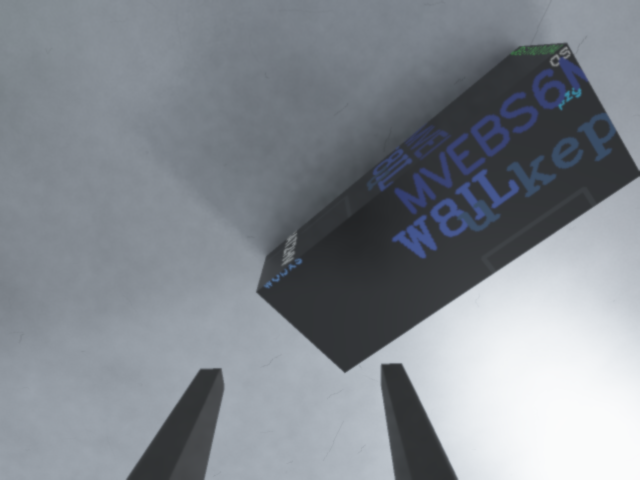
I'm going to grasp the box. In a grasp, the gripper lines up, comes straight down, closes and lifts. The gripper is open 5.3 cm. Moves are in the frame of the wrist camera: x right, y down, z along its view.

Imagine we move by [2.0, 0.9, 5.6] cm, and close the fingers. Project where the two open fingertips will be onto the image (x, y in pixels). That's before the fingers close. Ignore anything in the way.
[293, 356] and [404, 352]

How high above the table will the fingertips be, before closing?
2.3 cm

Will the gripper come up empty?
Yes.
